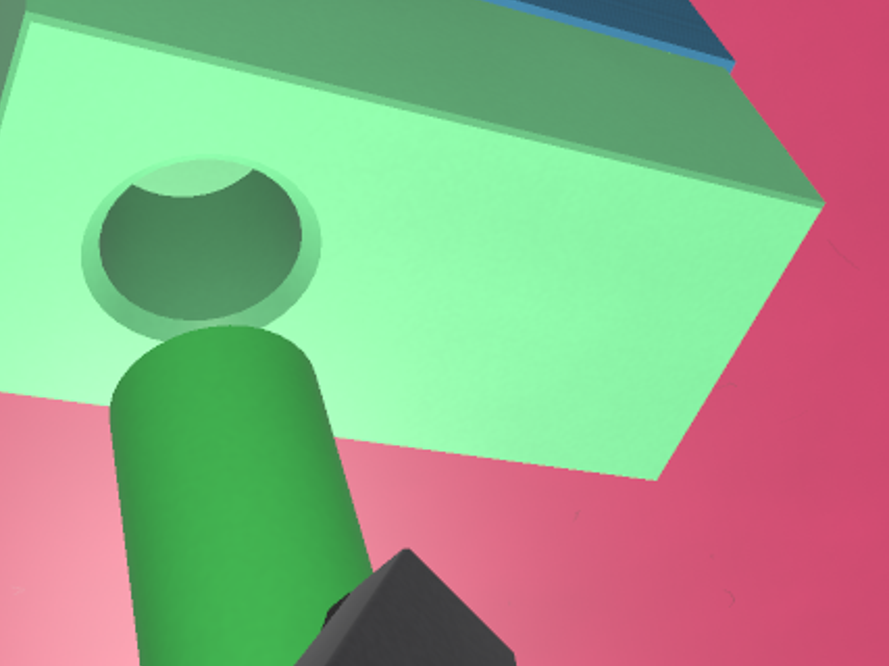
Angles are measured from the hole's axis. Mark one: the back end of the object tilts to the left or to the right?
right

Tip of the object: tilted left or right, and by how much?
Left by 3°

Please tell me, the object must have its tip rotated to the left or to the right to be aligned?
To the right.

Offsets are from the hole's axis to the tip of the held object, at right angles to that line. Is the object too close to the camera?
Yes.

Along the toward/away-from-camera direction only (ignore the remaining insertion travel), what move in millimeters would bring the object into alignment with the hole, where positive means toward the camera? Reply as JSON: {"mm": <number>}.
{"mm": -6.5}

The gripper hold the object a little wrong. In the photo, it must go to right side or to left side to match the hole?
Right side

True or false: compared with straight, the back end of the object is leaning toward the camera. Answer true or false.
false

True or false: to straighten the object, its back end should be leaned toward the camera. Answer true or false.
true
